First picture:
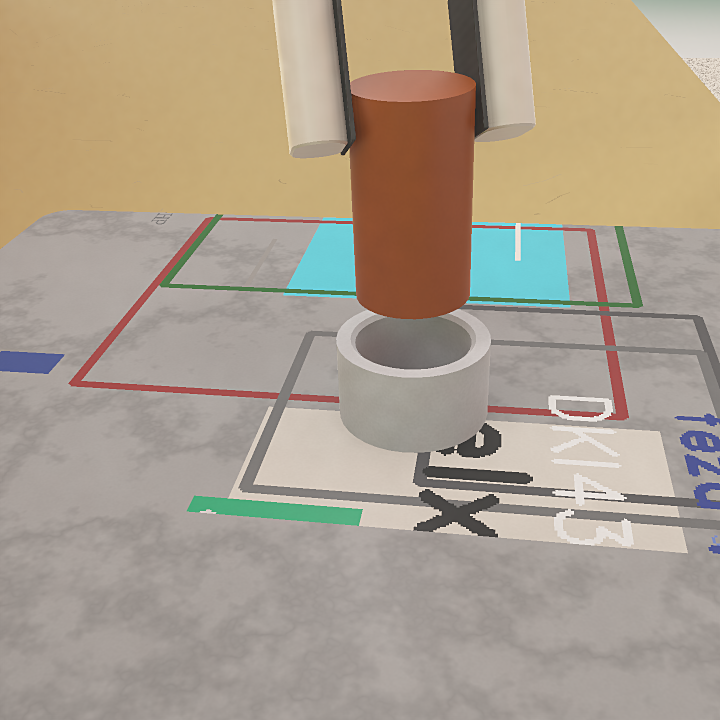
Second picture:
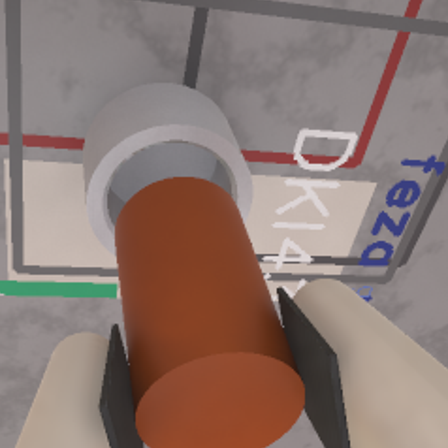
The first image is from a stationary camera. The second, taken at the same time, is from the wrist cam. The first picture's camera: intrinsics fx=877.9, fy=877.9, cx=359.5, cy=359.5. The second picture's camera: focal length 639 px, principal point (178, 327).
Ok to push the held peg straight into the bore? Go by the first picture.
Yes. It's lined up and straight, so push it straight in.
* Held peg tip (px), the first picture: (412, 292)
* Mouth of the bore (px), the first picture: (413, 337)
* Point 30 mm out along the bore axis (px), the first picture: (413, 232)
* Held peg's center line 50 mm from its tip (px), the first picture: (411, 98)
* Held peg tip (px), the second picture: (178, 233)
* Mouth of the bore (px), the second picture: (170, 203)
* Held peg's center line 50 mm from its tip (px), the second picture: (217, 398)
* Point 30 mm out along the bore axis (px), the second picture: (190, 280)
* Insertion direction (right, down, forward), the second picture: [-0.15, -0.68, 0.72]
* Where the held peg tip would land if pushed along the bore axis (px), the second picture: (170, 202)
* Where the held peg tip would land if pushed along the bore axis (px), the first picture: (412, 336)
